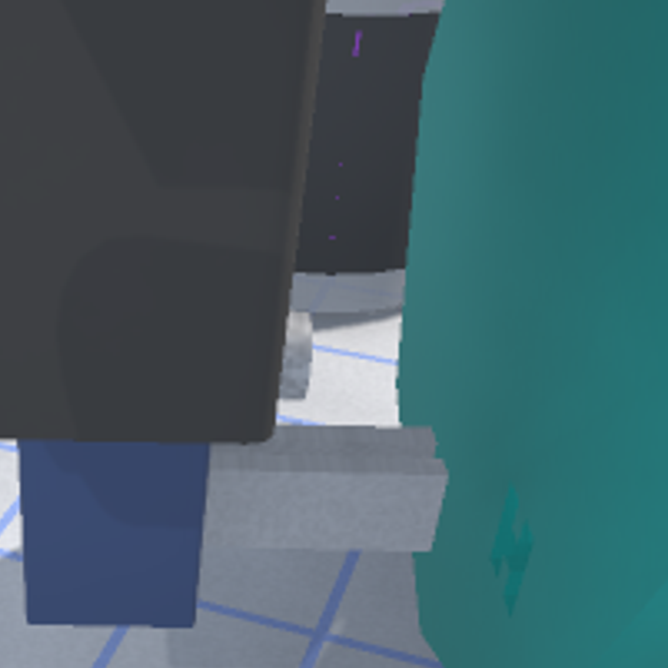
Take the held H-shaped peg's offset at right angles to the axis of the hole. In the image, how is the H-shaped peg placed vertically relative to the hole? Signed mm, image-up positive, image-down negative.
+4.6 mm

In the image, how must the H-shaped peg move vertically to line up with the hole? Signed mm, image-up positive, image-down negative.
-4.6 mm

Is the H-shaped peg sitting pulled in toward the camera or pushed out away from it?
Pushed out away from the camera, 5.5 mm.

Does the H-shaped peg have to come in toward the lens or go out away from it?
in

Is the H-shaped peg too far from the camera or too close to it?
Too far from the camera, by 5.5 mm.
